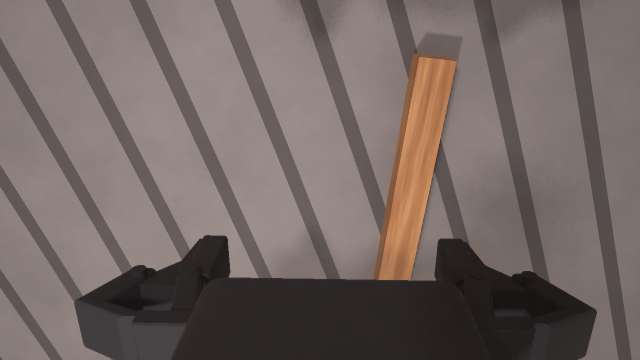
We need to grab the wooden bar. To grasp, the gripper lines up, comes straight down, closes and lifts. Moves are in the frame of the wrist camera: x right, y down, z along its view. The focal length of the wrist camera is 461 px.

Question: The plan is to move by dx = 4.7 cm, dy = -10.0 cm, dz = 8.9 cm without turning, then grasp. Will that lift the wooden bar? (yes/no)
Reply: yes

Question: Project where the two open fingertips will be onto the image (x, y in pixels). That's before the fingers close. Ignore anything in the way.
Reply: [346, 48] and [481, 48]

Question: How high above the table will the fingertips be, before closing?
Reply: 0.9 cm

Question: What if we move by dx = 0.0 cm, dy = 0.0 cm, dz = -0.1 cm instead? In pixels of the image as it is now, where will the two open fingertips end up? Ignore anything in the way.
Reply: [229, 255] and [437, 258]

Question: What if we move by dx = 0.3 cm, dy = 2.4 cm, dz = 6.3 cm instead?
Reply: [260, 283] and [409, 285]

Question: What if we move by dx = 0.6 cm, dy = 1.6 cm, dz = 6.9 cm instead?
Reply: [268, 264] and [414, 267]

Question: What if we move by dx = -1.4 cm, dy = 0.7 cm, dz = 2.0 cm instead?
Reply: [204, 264] and [388, 267]
